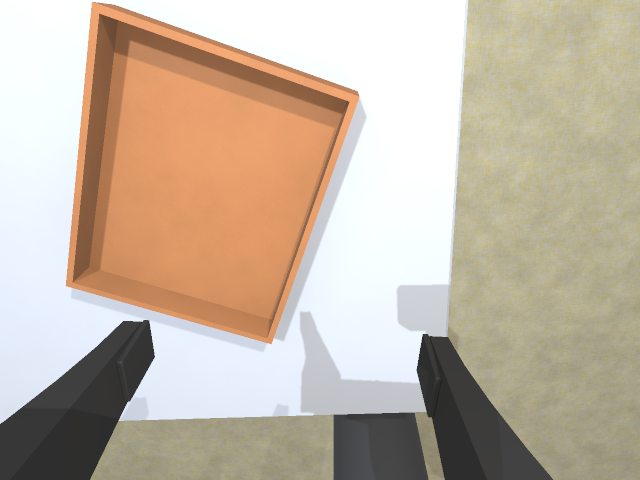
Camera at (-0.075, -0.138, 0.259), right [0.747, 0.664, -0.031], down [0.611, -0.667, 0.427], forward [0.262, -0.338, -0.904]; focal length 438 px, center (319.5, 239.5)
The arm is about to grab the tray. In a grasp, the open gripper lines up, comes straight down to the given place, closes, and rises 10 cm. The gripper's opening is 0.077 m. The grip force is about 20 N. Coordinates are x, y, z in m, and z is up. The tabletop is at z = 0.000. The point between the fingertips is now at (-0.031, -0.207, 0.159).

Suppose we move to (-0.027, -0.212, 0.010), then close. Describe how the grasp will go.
It's held firmly, and lifts cleanly.

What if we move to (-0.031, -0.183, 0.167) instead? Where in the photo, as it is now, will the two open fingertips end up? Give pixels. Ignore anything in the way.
(192, 302) and (497, 317)

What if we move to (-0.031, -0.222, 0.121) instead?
(169, 299) and (372, 309)

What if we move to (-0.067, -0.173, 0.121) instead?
(159, 138) and (400, 149)

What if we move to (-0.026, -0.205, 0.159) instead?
(169, 341) and (435, 355)
